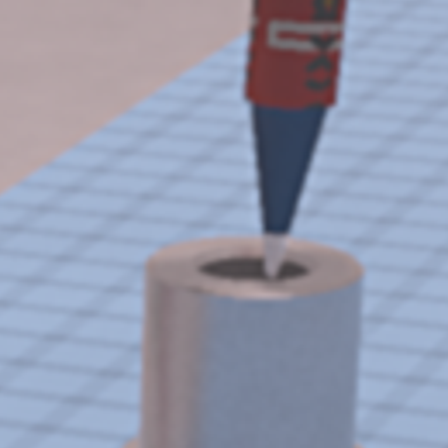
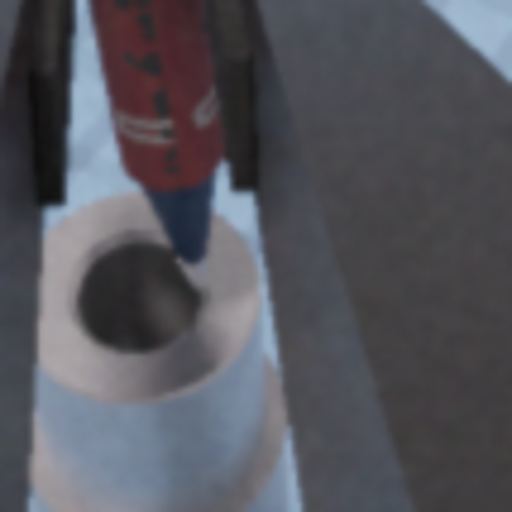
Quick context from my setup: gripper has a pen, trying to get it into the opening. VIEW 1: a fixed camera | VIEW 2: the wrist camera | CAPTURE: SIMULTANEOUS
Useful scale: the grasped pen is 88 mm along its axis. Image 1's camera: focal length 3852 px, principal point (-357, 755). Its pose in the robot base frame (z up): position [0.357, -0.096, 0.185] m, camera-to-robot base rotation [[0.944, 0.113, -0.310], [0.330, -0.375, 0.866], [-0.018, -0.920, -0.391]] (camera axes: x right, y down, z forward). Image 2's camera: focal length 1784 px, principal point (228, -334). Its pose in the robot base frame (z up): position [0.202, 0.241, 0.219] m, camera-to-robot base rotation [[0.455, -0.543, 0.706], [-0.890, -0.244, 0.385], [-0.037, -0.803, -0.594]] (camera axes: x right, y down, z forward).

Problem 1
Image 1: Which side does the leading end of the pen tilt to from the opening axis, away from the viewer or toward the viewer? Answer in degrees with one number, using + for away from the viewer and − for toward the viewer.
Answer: -5.5

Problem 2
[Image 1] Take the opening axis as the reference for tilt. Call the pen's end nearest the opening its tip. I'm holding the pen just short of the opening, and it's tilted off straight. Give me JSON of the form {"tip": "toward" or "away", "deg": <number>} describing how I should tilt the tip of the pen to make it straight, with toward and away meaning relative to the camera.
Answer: {"tip": "away", "deg": 5.5}

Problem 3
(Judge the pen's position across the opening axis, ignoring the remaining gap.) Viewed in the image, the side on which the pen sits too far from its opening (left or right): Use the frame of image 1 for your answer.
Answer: Right

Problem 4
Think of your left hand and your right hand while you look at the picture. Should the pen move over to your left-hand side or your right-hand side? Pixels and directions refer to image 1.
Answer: It should move over to the left-hand side.

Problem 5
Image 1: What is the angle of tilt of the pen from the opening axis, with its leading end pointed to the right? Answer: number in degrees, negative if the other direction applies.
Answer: -3.2

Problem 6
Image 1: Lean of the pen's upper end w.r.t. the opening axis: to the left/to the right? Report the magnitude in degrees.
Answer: 3.2° right

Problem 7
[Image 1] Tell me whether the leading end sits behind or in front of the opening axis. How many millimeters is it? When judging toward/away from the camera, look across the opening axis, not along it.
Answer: 5 mm in front

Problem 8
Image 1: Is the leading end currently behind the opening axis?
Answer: no
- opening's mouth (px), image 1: (254, 263)
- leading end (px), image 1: (271, 276)
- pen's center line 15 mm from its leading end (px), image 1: (286, 133)
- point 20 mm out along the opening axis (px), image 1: (262, 77)
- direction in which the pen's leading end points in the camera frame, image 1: [-0.05, 0.95, 0.31]
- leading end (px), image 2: (198, 284)
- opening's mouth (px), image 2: (139, 289)
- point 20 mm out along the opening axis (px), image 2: (123, 153)
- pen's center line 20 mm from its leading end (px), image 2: (171, 135)
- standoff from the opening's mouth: 0 mm
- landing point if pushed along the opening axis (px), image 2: (198, 286)
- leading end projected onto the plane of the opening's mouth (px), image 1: (271, 278)
